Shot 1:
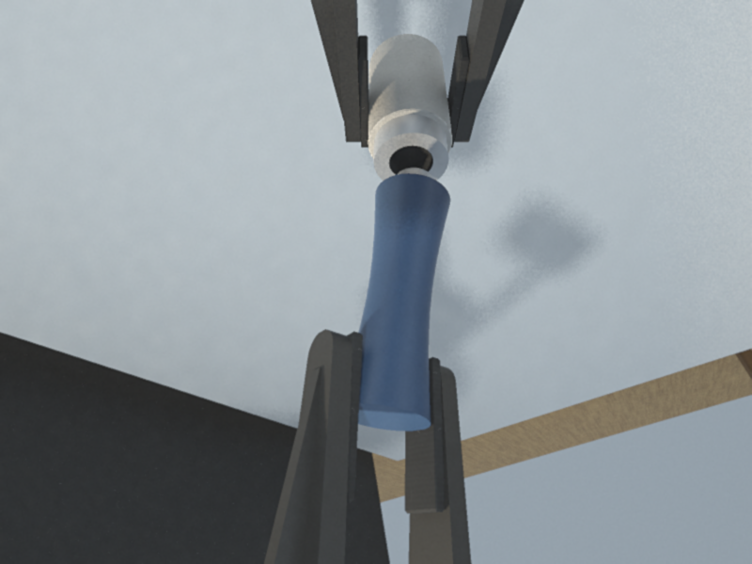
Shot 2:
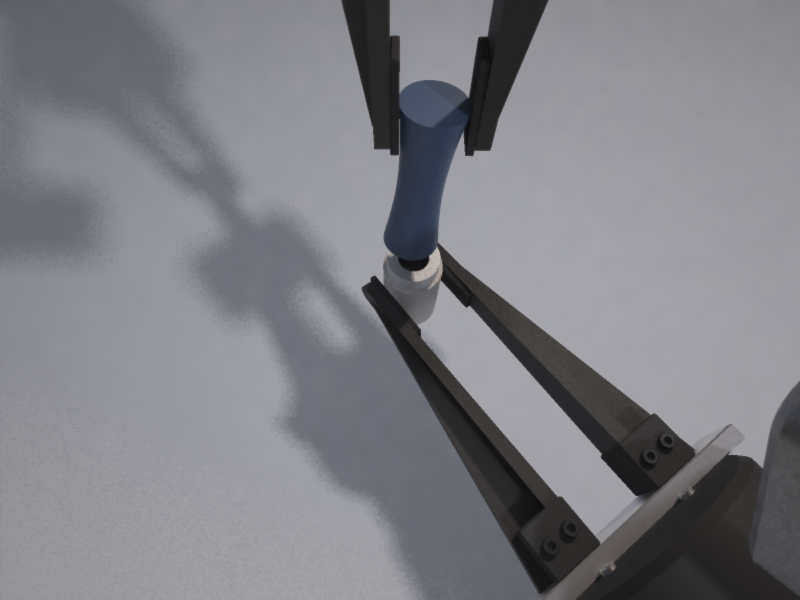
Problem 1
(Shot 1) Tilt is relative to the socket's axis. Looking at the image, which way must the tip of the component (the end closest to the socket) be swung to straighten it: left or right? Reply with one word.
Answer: left
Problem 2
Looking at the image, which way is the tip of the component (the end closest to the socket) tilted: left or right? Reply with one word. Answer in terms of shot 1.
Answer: right
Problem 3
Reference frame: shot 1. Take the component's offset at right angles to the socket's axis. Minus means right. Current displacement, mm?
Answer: -0.7 mm
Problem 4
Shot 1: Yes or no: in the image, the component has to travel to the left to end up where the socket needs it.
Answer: Yes
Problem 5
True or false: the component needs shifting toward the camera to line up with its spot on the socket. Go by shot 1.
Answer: True
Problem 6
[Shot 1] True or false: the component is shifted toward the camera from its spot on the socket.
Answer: False
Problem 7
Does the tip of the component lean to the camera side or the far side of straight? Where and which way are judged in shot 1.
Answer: It leans to the camera side, by 3°.
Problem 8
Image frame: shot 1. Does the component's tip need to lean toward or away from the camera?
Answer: It needs to lean away from the camera.
